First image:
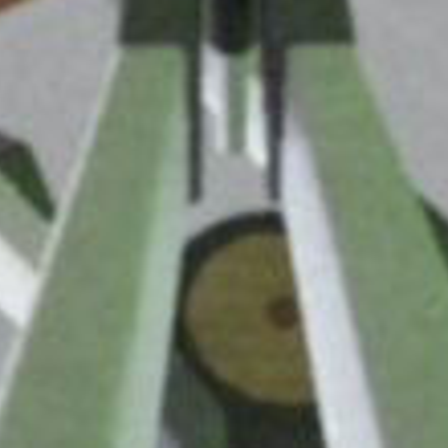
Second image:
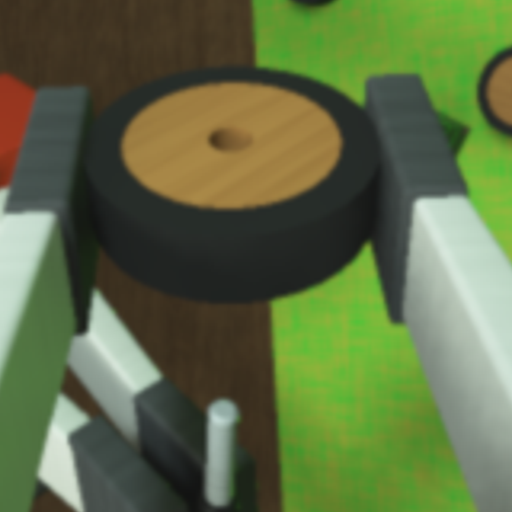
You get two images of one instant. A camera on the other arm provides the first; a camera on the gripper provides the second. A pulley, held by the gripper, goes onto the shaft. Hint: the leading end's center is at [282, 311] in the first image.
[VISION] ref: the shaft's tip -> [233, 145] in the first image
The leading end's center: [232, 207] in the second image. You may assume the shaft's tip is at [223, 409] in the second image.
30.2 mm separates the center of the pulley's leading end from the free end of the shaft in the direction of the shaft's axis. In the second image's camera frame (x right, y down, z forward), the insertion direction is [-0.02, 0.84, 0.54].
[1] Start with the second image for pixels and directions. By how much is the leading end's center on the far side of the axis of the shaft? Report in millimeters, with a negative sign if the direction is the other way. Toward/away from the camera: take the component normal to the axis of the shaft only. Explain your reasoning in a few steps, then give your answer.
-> The second image: leading end at [232, 207], shaft at [223, 409]
The first image: leading end at [282, 311], shaft at [233, 145]
Let g be the gap along the axis, d the offset away from the second image's camera, and s the offset to the right in the second image
s ≈ -0.2 mm
In the second image it looks 27.7 mm out along the axis: 0.63 g + 0.78 d = 27.7
In the first image it looks 7.4 mm across the axis (right is positive): 0.67 d + 0.74 s = 7.4
Solving: g = 30.0 mm, d = 11.3 mm
Answer: 11.3
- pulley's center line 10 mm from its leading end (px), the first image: [278, 347]
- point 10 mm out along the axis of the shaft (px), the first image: [233, 187]
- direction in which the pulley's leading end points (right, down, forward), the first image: [0.03, -0.78, -0.63]
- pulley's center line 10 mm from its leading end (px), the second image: [231, 150]
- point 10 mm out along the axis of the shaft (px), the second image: [226, 364]
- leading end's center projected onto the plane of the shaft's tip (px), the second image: [225, 352]
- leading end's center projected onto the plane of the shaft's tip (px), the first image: [287, 194]
